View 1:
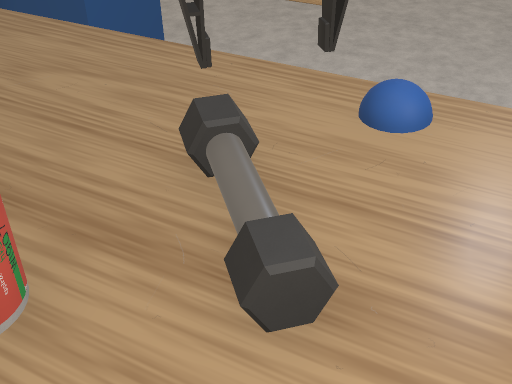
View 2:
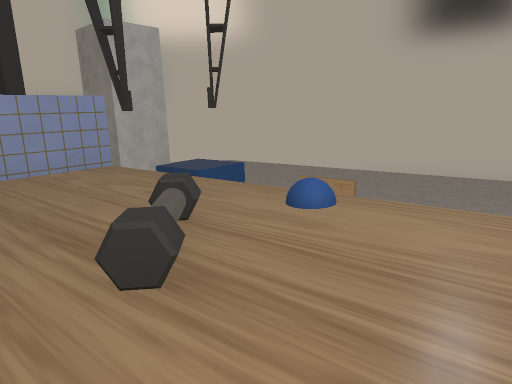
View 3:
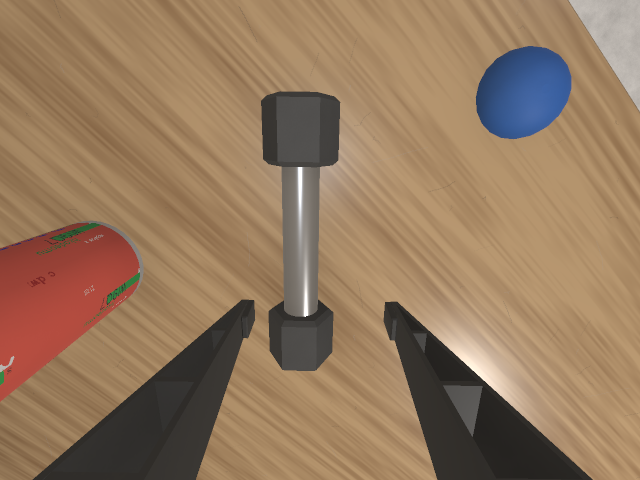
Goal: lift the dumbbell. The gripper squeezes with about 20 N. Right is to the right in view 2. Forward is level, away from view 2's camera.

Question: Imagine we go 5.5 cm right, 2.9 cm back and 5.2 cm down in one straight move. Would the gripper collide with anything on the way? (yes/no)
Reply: no
